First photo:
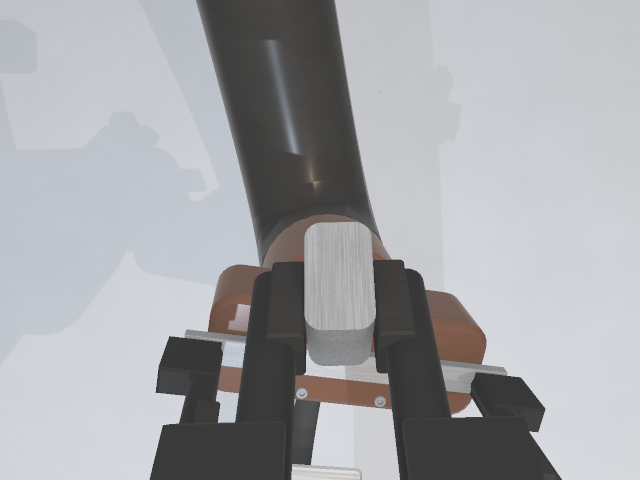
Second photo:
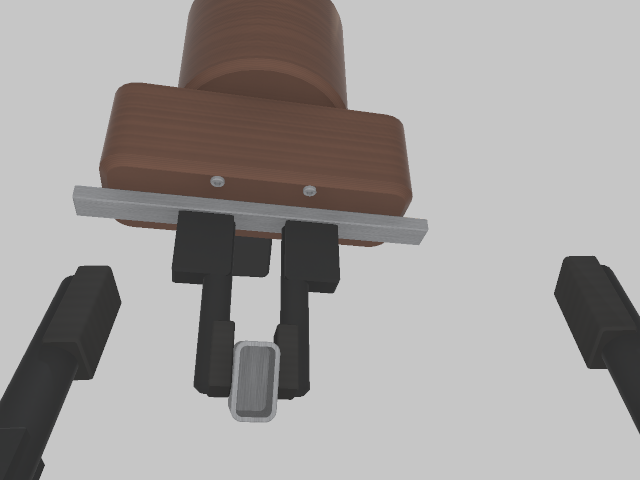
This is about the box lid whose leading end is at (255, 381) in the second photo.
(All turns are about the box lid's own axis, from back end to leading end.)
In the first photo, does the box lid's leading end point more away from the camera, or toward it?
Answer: away

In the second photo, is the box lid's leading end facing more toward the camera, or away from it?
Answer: toward
